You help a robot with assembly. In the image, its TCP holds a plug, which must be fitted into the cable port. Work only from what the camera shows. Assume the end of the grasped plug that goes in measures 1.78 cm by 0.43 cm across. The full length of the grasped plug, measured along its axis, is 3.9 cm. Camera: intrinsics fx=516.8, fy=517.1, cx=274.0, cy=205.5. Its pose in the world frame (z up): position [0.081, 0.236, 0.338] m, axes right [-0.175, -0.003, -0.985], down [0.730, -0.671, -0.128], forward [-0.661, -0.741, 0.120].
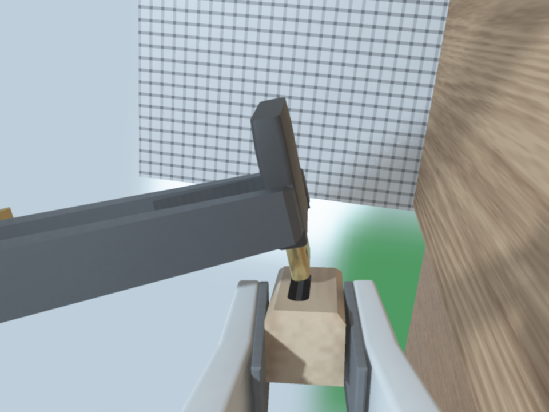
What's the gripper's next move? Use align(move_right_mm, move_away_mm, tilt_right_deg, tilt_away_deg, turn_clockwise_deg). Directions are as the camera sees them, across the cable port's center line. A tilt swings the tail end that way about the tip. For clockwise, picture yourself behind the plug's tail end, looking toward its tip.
align(-0.3, -5.8, 11, 9, 1)
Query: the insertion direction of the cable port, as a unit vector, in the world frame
[0.57, -0.82, -0.10]
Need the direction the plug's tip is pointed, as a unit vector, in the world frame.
[0.40, -0.87, -0.27]
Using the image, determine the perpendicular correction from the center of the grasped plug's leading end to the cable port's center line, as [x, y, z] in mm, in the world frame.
[4.7, 3.3, -0.2]
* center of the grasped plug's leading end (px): (301, 263)
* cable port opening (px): (300, 285)
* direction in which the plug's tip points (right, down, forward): [0.20, 0.92, 0.35]
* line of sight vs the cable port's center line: 68.6 degrees
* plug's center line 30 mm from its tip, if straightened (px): (303, 142)
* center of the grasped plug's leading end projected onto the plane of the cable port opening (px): (301, 277)
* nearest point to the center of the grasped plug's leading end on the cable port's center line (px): (300, 271)
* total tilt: 14.2 degrees
